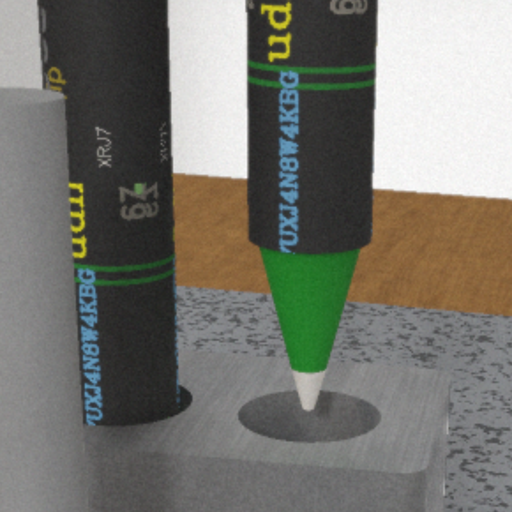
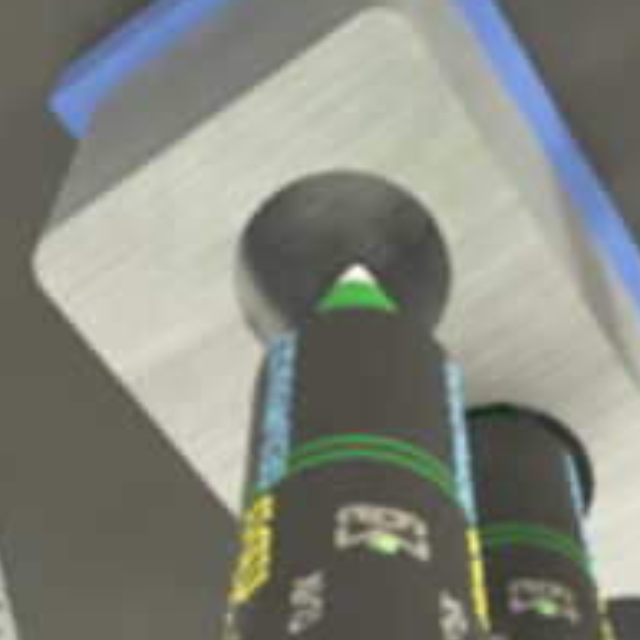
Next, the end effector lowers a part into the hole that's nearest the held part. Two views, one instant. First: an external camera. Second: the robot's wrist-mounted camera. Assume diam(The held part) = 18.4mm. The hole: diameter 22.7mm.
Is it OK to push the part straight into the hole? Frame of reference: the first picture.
Not yet. Move the part 2 mm to the far side. Then push it straight in.
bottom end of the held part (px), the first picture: (308, 408)
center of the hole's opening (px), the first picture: (309, 415)
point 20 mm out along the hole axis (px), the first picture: (311, 293)
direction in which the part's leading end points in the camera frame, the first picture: [-0.03, 0.92, 0.39]
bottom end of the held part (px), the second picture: (356, 276)
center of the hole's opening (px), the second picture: (342, 279)
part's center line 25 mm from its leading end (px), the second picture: (356, 390)
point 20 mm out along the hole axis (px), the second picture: (340, 366)
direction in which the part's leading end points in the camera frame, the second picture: [0.00, -0.63, 0.78]
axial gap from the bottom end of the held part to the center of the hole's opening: 2 mm
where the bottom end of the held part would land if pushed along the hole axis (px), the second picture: (356, 268)
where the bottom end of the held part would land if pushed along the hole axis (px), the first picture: (308, 419)

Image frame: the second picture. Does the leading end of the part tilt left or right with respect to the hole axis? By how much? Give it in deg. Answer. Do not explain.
0°
